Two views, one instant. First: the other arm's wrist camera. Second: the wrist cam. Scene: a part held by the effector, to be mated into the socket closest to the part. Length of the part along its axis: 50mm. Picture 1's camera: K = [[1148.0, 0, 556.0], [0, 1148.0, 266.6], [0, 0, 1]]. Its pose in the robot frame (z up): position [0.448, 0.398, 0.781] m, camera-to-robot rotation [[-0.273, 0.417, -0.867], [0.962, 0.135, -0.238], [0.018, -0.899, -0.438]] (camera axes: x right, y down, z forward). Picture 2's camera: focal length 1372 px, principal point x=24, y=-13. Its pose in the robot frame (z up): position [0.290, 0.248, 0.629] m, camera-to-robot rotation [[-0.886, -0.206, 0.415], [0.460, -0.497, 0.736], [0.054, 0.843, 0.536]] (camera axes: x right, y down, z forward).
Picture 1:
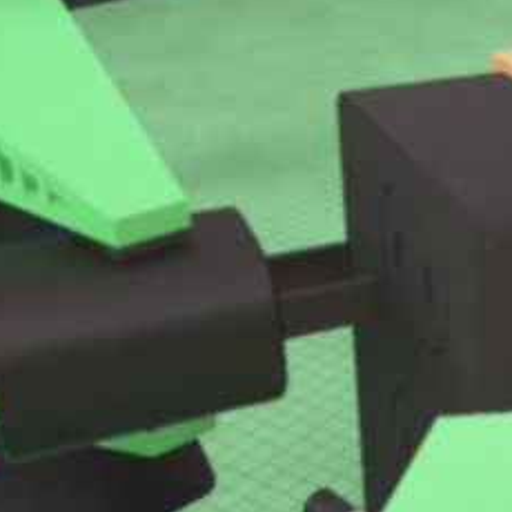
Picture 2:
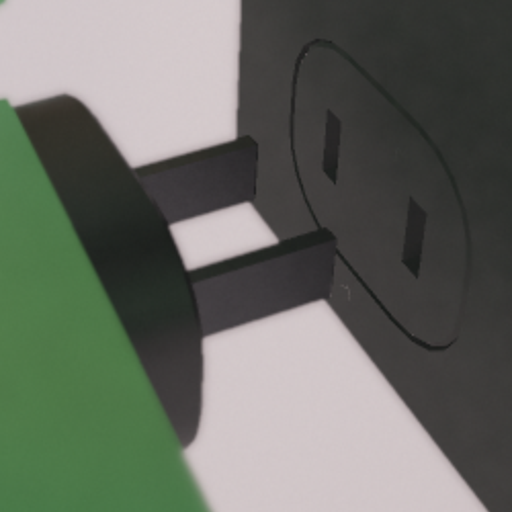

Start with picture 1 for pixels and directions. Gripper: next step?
It's lined up and straight, so guide it straight in.
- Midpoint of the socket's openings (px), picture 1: x=412, y=268
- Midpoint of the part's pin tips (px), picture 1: x=364, y=278
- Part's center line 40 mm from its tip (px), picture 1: x=66, y=338
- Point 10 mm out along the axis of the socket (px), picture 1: x=346, y=281
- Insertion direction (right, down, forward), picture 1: [0.89, -0.18, 0.41]
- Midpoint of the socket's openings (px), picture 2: x=371, y=190
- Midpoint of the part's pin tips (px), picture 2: x=291, y=212
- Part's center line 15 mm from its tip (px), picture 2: x=126, y=261
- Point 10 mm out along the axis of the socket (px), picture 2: x=265, y=222
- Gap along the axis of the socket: 7.4 mm
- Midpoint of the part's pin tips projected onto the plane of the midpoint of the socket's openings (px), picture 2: x=368, y=188
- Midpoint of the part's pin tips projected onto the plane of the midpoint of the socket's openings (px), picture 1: x=413, y=269
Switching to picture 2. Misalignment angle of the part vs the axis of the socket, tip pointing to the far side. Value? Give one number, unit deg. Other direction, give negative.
0.6
